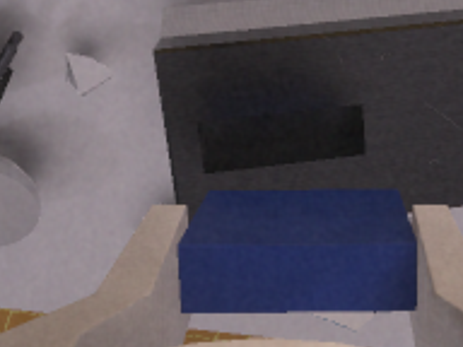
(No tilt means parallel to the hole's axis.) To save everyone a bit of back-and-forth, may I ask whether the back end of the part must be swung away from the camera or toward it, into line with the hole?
Away

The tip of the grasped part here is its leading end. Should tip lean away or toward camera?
toward

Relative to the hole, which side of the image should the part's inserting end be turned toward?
Left

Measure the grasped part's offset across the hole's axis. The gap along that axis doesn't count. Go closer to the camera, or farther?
Closer.

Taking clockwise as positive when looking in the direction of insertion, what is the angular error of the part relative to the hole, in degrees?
4°

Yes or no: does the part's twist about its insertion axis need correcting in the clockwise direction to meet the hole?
No
